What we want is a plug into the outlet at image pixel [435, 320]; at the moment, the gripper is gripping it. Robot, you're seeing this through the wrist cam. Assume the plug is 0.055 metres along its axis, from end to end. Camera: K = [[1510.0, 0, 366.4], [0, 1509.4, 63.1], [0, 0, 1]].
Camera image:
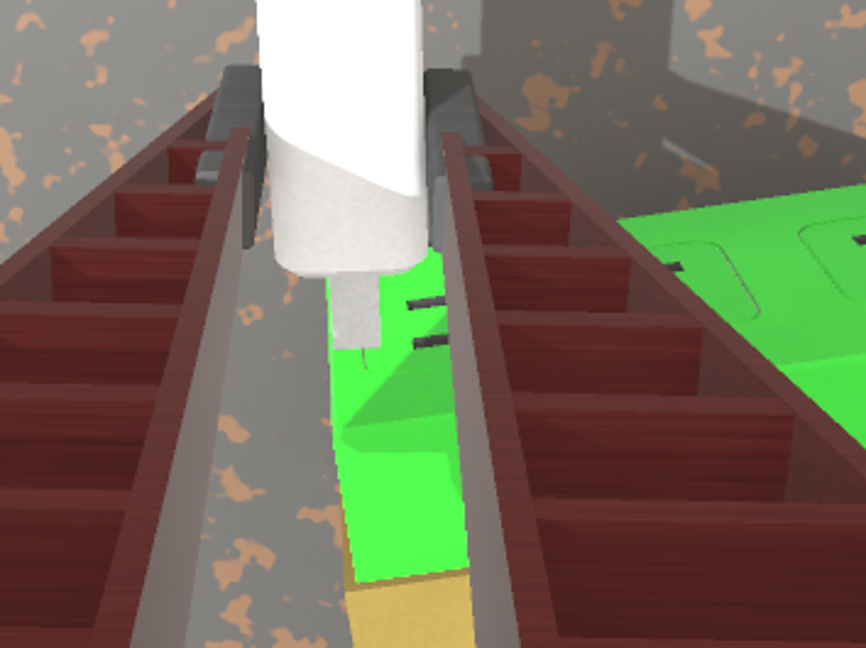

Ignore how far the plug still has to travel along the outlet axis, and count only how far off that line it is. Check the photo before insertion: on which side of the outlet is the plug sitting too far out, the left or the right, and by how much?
The left, 11.3 mm

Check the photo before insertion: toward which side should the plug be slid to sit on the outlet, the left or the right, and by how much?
The right, 11.3 mm

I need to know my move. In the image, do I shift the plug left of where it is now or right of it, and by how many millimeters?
Right of it, 11.3 mm

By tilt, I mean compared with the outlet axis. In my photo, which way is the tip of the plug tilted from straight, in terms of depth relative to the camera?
Away from the camera

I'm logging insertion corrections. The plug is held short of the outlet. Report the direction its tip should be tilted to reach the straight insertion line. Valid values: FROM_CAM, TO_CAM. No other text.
TO_CAM

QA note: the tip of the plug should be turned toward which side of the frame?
Right

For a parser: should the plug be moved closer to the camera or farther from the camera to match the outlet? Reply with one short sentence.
It should be moved farther from the camera.

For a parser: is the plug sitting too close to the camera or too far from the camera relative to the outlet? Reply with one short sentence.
It is too close to the camera.

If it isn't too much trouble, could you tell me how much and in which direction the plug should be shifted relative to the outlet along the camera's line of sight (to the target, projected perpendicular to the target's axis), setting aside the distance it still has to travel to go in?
28.2 mm away from the camera
